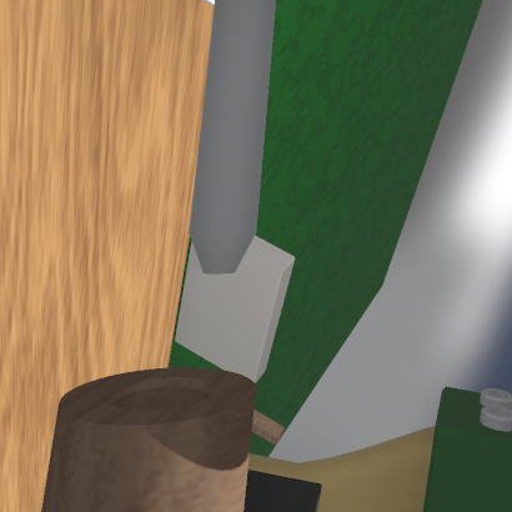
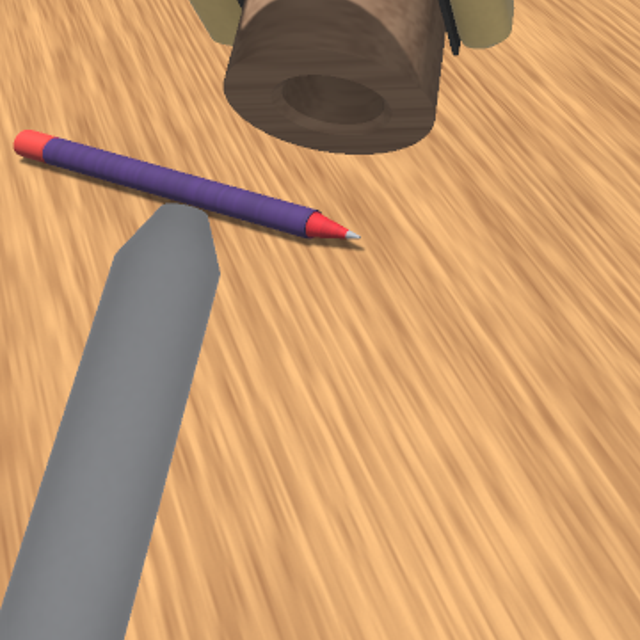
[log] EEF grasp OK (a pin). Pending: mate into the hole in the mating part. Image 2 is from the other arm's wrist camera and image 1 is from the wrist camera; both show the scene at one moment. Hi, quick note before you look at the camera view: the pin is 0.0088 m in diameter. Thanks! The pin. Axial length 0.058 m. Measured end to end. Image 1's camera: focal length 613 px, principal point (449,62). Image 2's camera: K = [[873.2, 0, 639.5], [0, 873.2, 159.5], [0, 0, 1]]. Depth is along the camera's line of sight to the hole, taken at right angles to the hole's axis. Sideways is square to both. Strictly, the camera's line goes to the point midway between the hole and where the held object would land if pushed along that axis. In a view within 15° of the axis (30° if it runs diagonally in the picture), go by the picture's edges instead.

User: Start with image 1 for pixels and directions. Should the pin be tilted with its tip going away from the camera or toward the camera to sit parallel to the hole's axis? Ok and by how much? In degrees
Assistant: away, 3 degrees
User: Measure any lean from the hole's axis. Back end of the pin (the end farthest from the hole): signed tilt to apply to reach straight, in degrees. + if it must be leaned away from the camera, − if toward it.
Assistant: -3°
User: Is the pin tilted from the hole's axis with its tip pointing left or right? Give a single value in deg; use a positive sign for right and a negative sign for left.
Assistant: 1
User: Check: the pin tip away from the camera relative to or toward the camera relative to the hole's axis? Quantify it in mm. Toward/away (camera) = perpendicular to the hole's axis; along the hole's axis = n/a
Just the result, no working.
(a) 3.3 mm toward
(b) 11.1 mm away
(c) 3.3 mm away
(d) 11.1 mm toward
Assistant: b
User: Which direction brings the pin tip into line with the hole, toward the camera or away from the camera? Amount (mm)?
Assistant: toward, 11.1 mm
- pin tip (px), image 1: (219,272)
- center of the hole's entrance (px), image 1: (163,392)
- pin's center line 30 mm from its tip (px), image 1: (240,60)
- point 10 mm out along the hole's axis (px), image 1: (175,298)
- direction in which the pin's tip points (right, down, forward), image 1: [-0.01, 0.97, -0.26]
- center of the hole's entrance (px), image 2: (332,106)
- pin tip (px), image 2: (184,212)
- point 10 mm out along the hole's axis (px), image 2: (315,197)
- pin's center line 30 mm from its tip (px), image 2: (81,563)
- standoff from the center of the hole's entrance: 11.4 mm
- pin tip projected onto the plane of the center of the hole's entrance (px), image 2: (211,108)
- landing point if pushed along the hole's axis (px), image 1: (208,363)
